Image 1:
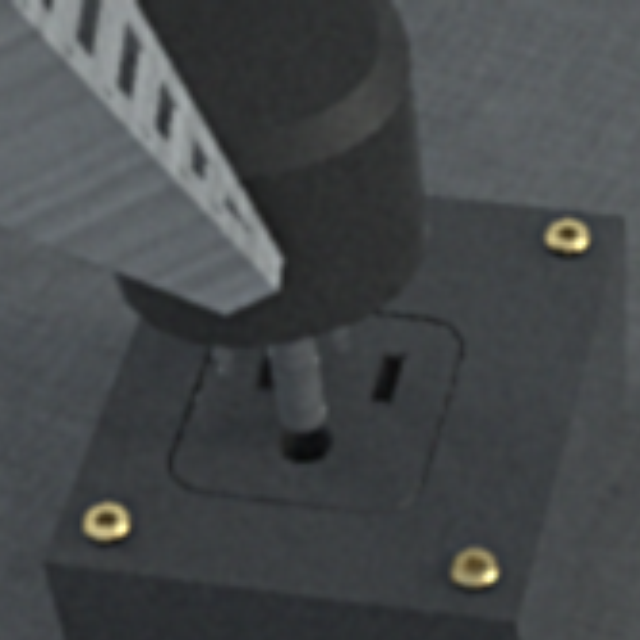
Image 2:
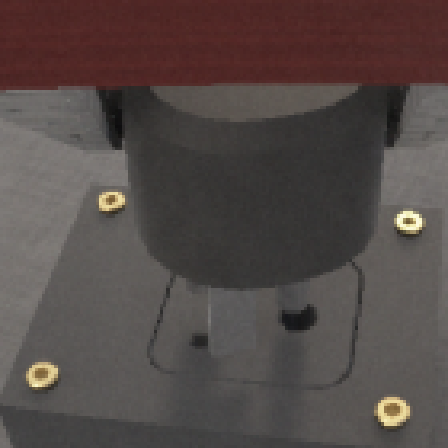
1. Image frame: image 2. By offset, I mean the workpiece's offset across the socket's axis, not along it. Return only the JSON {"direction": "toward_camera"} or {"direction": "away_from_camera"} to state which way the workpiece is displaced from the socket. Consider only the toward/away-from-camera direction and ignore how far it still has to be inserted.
{"direction": "toward_camera"}
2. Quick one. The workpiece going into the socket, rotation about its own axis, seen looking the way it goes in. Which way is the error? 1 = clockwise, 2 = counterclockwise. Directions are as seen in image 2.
2
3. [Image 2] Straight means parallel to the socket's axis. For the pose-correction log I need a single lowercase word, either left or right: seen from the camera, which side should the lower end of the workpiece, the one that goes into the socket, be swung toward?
right
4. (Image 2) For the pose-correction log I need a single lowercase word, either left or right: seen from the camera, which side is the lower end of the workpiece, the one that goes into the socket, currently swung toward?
left
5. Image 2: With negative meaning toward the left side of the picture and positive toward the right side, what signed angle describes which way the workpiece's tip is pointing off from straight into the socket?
-2°
